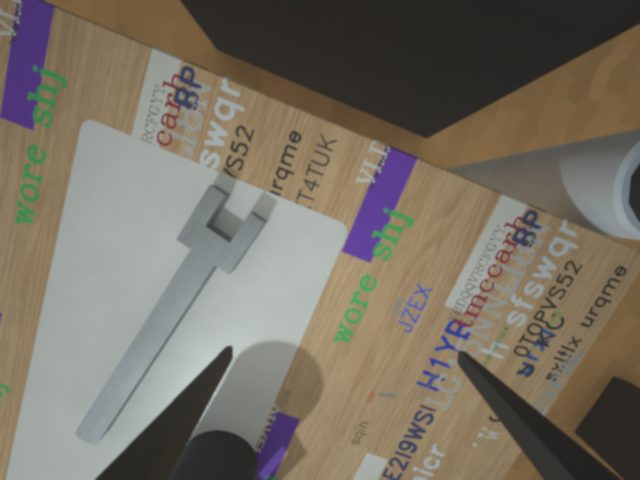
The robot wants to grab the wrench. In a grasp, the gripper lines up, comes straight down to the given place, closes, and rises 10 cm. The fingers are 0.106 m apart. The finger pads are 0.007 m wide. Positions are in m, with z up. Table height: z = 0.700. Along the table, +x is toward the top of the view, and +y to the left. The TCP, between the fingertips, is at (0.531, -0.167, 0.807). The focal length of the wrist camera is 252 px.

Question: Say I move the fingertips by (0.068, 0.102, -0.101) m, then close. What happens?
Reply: It swings in the fingers, since they grip too far from its center of mass.
